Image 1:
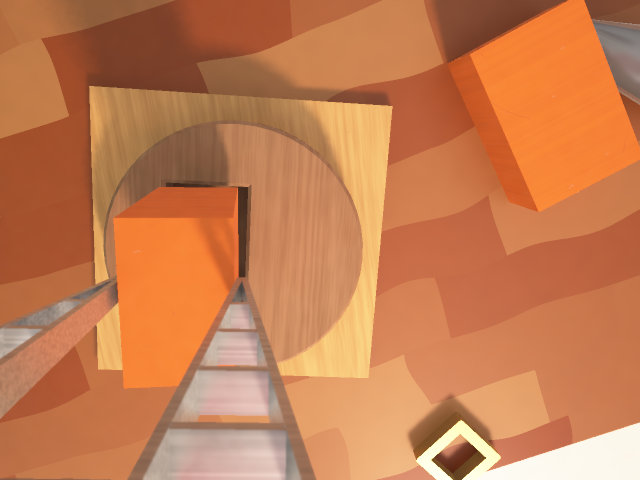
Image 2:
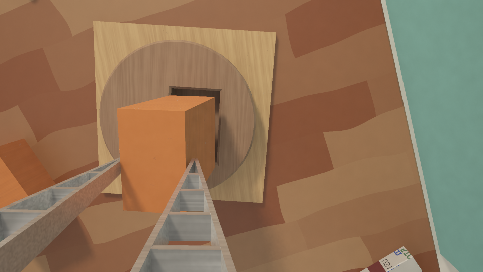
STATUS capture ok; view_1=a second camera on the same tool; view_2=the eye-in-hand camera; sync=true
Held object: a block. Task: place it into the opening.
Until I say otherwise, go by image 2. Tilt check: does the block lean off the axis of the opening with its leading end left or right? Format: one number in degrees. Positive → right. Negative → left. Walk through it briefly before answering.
Leading end at [192, 131]
50 mm back along its center line: [171, 148]
If it were straight, that would be at [178, 148]
The difference has a component of 7.2 px left
At about 1.65 px/mm, that's 7.2 / 1.65 = 4.4 mm
Its rear end leans asin(4.4 / 50) = 5° that way, so its leading end points right
=> +5

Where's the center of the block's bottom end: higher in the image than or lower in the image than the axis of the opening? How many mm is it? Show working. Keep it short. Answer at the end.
Leading end at [192, 131], opening at [194, 126]
Gap along the axis ≈ 10.7 mm
Pushed straight in, it lands at [195, 129]
Its miss has a component of 2.6 px down in the image
Scale that way ≈ 1.24 px/mm
Offset = 2.6 / 1.24 = 2.1 mm
=> Lower, 2.1 mm

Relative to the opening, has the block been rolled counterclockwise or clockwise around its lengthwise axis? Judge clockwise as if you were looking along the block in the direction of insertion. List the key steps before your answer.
Across its leading end, its midline runs from [192, 96] to [193, 165]
Matched to the opening, that would run from [193, 96] to [191, 165]
So it's rolled about 2° counterclockwise
=> Counterclockwise
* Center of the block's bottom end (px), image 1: [200, 246]
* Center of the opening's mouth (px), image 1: [205, 245]
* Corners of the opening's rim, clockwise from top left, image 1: [164, 182], [247, 187], [244, 304], [165, 301]
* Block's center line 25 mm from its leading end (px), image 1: [194, 260]
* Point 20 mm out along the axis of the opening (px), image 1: [198, 255]
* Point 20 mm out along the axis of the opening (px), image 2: [189, 131]
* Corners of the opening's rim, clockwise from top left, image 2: [170, 88], [220, 91], [216, 163], [169, 160]
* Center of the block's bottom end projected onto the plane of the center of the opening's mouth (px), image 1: [204, 241]
